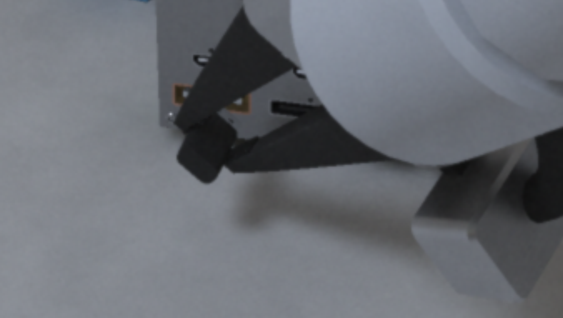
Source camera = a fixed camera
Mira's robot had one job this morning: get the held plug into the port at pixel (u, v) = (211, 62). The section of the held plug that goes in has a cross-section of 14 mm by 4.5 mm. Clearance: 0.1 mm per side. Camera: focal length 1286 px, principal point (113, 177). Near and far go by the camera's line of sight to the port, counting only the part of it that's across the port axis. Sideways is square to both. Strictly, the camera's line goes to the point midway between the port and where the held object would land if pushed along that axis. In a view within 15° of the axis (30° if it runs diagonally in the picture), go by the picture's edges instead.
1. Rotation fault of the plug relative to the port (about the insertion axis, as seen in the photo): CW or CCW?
CW
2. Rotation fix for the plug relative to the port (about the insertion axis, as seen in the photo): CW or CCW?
CCW
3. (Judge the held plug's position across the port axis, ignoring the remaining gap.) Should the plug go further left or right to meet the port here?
left
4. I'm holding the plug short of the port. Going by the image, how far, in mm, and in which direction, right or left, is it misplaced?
13.5 mm, right
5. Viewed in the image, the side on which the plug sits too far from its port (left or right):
Right
